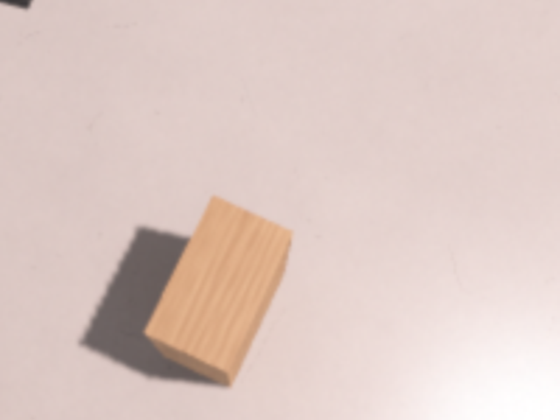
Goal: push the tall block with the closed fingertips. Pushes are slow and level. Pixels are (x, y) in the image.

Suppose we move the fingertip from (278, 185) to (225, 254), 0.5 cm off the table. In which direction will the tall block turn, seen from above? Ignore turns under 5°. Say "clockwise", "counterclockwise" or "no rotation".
counterclockwise
